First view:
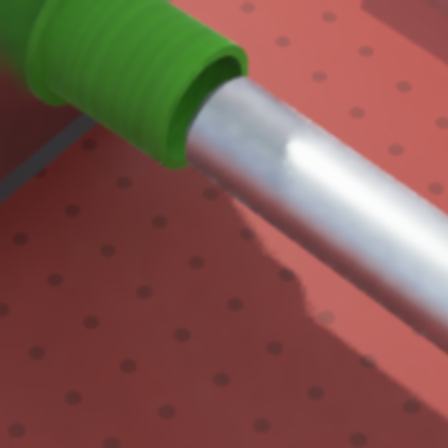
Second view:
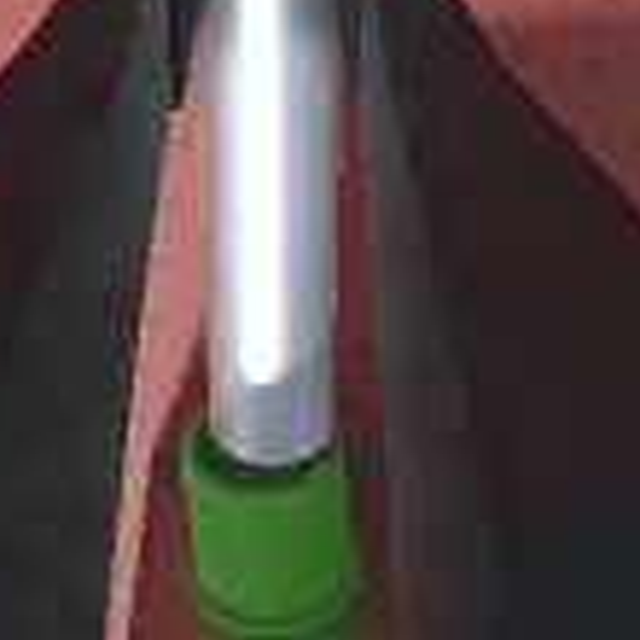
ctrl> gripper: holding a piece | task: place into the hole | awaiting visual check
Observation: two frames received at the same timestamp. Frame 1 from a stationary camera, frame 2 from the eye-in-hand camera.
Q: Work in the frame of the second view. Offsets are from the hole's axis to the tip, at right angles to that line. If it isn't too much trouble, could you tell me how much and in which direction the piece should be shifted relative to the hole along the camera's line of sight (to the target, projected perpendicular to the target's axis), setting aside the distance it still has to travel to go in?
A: 1.4 mm away from the camera
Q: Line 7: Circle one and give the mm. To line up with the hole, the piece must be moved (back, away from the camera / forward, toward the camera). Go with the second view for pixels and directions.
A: Back, away from the camera, 1.4 mm
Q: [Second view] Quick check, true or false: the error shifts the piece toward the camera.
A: True
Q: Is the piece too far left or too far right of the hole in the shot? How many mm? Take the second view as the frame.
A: Right, 1.4 mm
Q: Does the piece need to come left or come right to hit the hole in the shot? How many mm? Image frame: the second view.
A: Left, 1.4 mm
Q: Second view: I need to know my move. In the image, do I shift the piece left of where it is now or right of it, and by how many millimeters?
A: Left of it, 1.4 mm
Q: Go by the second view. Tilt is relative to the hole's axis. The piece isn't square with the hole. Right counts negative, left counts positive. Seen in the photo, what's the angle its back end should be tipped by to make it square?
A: 3°
